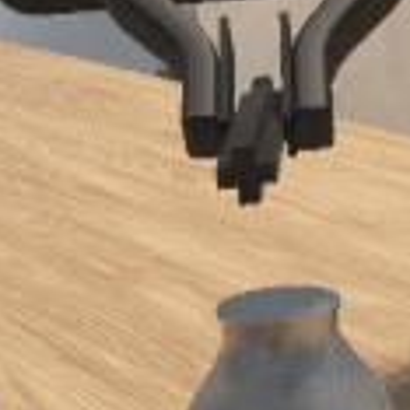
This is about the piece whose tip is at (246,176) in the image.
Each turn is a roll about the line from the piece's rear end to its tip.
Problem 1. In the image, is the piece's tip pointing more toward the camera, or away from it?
Toward
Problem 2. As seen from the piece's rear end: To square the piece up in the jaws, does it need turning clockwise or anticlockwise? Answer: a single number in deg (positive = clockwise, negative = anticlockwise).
-3
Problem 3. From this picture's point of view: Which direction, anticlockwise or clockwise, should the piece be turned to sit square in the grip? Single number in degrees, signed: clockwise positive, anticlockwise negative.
3
